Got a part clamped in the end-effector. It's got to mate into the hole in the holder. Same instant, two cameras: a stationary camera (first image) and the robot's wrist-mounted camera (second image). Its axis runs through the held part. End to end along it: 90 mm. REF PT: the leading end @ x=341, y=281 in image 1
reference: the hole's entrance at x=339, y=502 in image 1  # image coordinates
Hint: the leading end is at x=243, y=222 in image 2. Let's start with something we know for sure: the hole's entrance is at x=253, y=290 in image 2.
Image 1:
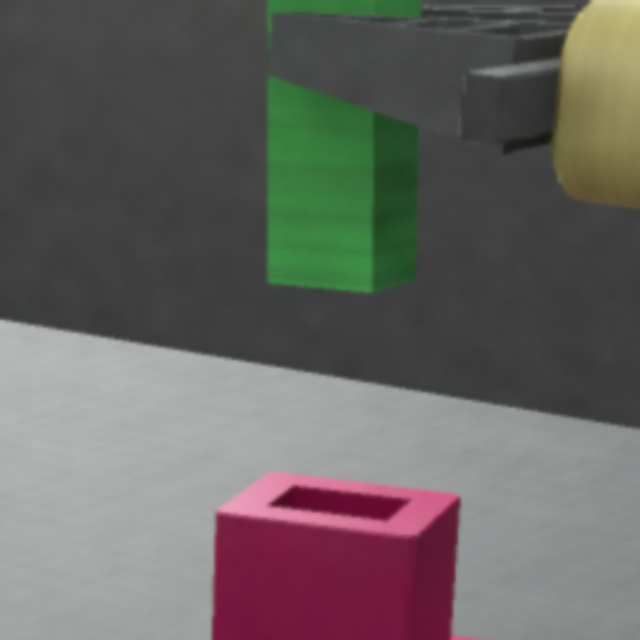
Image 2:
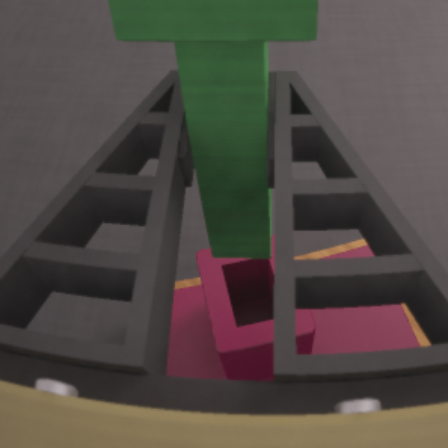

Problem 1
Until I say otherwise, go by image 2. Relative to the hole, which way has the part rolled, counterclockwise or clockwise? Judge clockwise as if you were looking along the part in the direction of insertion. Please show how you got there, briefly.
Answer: Across its leading end, its midline runs from x=215, y=222 to x=271, y=222
Matched to the hole, that would run from x=216, y=228 to x=270, y=217
So it's rolled about 15° clockwise
Answer: clockwise

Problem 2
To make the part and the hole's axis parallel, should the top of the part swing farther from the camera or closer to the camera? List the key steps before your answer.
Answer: If it were straight, the part would be seen about 32° from end-on
It's seen about 34° from end-on
Its top leans 34 - 32 = 2° farther from the camera, so its leading end points closer to the camera
Answer: closer

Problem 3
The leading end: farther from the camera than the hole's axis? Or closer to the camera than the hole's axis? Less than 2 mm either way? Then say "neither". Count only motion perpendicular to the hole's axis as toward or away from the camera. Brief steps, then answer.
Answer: Image 2: leading end at x=243, y=222, hole at x=253, y=290
Image 1: leading end at x=341, y=281, hole at x=339, y=502
Let g be the gap along the axis, d the offset away from image 2's camera, and s the offset to the right in image 2
s ≈ -0.6 mm
In image 2 it looks 16.2 mm out along the axis: 0.41 g + 0.91 d = 16.2
In image 1 it looks 35.3 mm out along the axis: 0.96 g + 0.12 d + 0.25 s = 35.3
Solving: g = 36.8 mm, d = 1.2 mm
Answer: neither

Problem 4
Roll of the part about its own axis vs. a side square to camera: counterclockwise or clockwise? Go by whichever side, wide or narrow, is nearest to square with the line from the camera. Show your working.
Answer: Across its leading end, its midline runs from x=215, y=222 to x=271, y=222
Square to the camera, that would run from x=215, y=225 to x=271, y=220
So it's rolled about 7° clockwise
Answer: clockwise
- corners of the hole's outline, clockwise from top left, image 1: x=265, y=506, x=293, y=485, x=412, y=499, x=387, y=521
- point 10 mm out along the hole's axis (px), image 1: x=342, y=443
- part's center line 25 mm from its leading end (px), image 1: x=343, y=122
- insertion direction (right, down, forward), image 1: [0.01, 0.94, 0.35]
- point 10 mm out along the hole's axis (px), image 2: x=251, y=275
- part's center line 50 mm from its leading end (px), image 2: x=228, y=54
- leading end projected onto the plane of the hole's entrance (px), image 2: x=250, y=287
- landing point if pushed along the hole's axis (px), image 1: x=331, y=502
